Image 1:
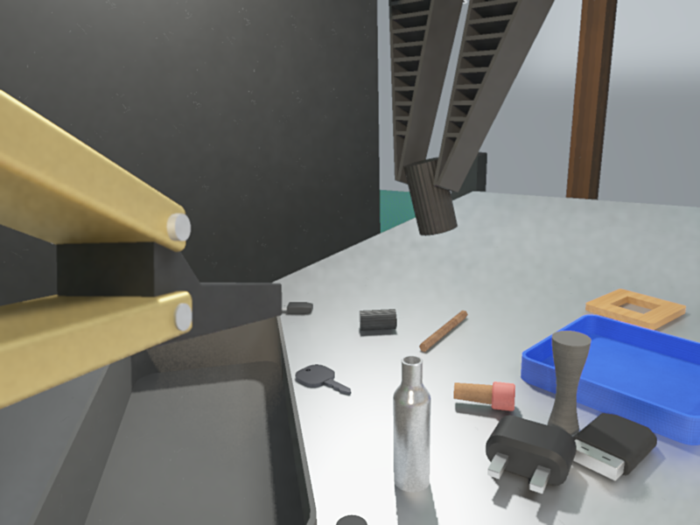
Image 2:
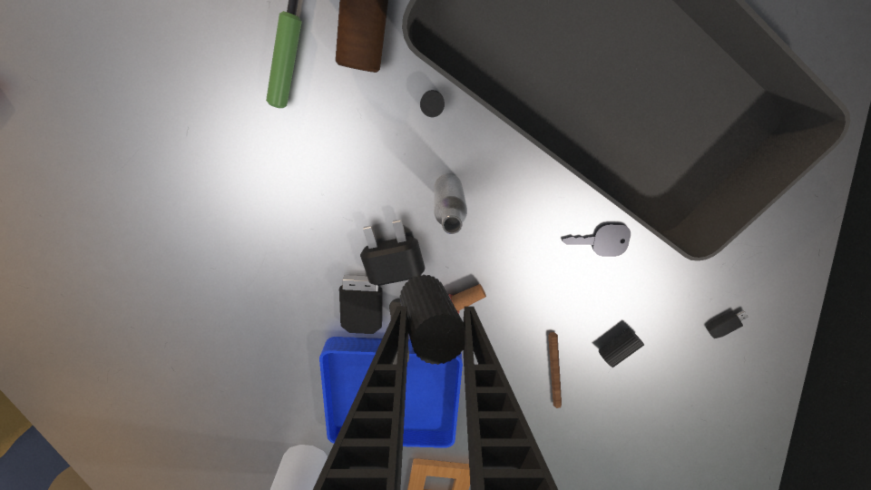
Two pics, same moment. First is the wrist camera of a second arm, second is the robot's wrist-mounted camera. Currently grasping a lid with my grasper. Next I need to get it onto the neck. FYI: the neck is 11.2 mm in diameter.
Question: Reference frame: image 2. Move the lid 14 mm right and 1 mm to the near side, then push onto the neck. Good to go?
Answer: Not yet. Swing the lid's rear end 12° left and 6° to the far side, pivoting on its leading end. Then make that move, and slide it straight on.
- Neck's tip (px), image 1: [411, 360]
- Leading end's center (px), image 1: [438, 230]
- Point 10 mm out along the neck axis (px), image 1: [412, 342]
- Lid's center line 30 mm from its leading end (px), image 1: [423, 166]
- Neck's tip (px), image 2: [452, 225]
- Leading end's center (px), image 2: [422, 295]
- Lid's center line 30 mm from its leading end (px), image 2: [438, 336]
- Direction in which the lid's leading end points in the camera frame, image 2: [-0.20, -0.31, 0.93]
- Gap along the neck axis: 70 mm
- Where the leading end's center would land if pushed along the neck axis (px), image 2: [426, 227]
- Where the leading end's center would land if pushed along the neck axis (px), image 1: [436, 367]
